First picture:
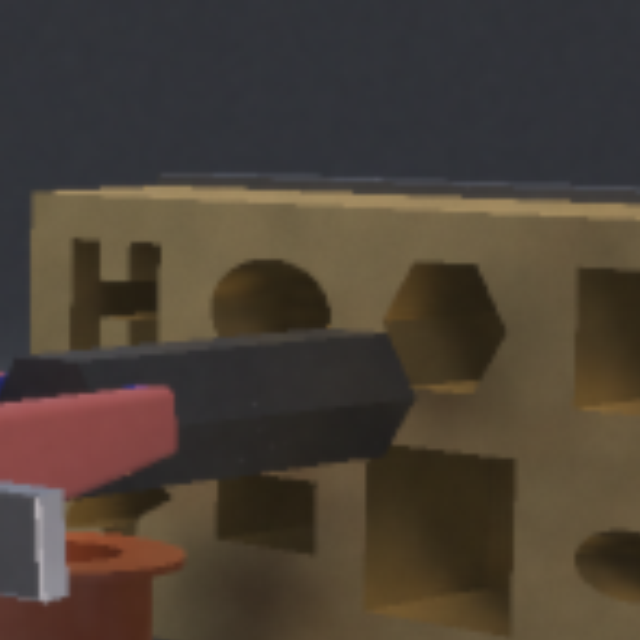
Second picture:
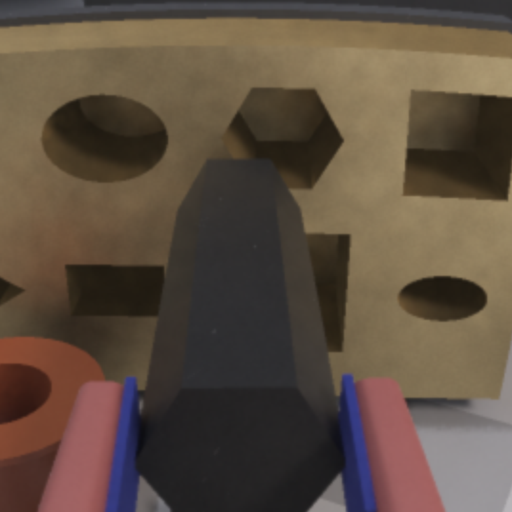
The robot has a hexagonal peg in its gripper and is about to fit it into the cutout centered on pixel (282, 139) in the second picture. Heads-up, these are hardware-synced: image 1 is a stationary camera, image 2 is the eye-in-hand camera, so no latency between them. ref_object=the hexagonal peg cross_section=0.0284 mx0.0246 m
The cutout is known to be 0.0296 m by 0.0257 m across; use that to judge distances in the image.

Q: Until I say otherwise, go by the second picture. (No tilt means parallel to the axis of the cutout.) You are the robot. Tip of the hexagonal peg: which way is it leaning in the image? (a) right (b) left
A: b

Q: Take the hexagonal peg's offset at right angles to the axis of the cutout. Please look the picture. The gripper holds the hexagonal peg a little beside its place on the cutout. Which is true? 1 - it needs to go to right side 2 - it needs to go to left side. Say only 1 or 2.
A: 1

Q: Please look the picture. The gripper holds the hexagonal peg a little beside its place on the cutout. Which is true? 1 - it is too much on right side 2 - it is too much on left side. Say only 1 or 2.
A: 2

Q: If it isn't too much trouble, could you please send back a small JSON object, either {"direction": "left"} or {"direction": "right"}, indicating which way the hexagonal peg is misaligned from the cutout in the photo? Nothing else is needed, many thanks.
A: {"direction": "left"}

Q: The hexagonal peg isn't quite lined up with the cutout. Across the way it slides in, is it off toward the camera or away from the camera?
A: away
